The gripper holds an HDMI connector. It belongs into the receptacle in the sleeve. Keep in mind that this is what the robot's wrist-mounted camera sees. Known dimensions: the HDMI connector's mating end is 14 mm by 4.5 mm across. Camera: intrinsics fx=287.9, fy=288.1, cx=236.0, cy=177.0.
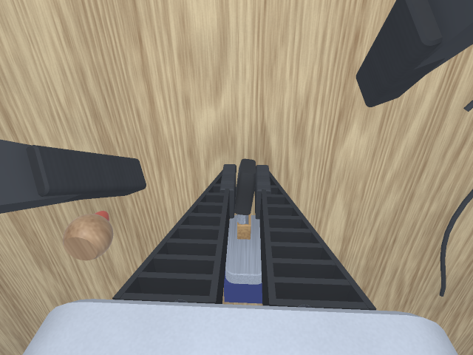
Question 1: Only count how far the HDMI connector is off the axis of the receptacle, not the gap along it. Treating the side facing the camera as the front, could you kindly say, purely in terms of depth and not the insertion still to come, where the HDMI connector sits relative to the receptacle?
In front of it

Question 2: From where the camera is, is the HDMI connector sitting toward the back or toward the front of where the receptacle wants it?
front

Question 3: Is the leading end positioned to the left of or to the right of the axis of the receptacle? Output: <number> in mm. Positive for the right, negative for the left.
-2.2

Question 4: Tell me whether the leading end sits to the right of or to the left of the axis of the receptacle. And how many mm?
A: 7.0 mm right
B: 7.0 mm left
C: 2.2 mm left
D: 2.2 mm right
C

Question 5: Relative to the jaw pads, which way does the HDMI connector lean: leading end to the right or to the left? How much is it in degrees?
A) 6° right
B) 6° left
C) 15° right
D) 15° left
B

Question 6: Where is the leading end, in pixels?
(240, 216)

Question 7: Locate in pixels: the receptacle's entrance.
(244, 216)

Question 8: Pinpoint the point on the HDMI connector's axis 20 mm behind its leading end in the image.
(244, 190)

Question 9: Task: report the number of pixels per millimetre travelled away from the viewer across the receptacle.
1.0

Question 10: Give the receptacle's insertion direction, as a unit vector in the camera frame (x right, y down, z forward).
[0.00, 0.84, 0.54]

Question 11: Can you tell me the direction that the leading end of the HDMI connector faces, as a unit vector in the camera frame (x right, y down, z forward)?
[-0.11, 0.84, 0.54]

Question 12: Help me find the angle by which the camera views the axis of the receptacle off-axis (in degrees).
50°

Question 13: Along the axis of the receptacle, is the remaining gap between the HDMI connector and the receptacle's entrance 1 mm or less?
Yes

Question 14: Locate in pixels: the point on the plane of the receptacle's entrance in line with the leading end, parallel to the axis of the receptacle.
(240, 217)

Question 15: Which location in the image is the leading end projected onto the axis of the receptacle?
(244, 215)

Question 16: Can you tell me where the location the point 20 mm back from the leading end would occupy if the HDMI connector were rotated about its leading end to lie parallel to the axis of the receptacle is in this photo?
(241, 190)

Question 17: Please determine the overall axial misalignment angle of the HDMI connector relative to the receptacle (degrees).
6°
